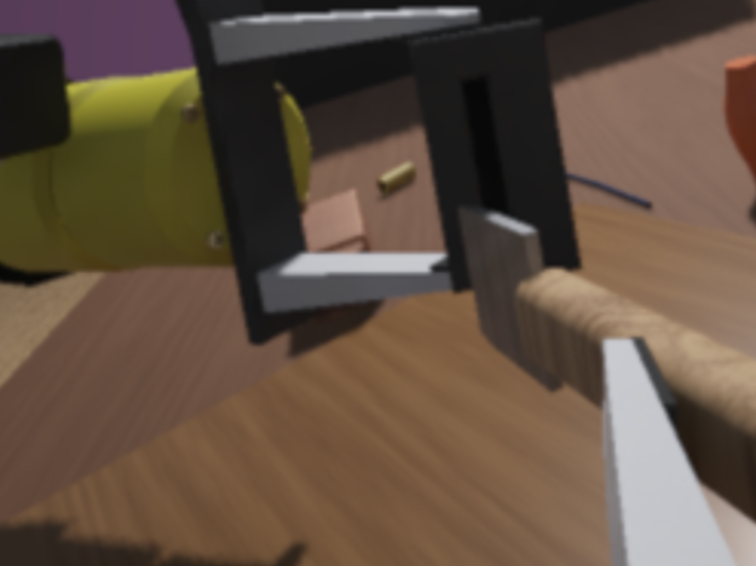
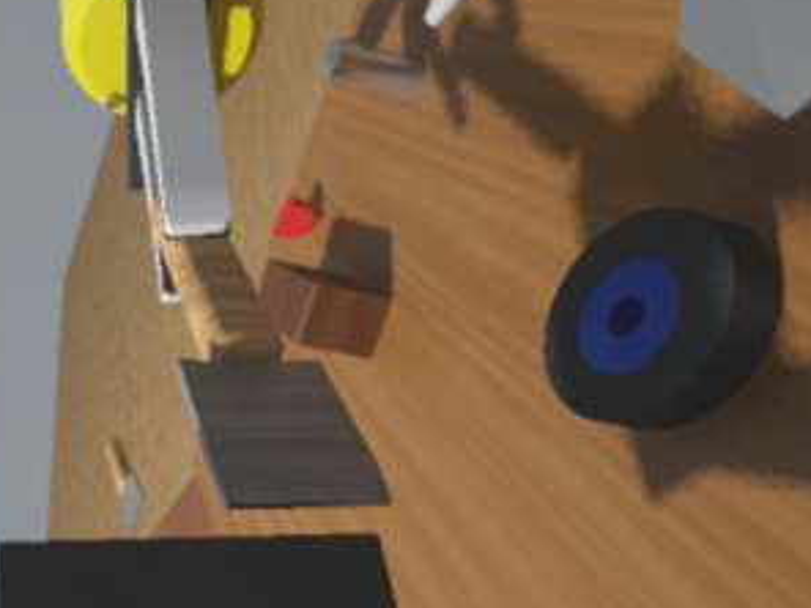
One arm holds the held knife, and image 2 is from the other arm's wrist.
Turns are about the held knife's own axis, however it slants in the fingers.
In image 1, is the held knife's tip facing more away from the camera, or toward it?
away

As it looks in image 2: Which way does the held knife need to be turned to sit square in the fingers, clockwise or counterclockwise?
counterclockwise

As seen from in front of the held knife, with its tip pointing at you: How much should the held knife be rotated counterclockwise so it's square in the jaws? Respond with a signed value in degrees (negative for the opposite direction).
10

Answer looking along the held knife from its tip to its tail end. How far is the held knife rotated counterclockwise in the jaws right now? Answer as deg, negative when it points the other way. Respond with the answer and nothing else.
-10

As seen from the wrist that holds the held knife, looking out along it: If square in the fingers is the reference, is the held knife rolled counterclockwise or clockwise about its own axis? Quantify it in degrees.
counterclockwise, 10 degrees
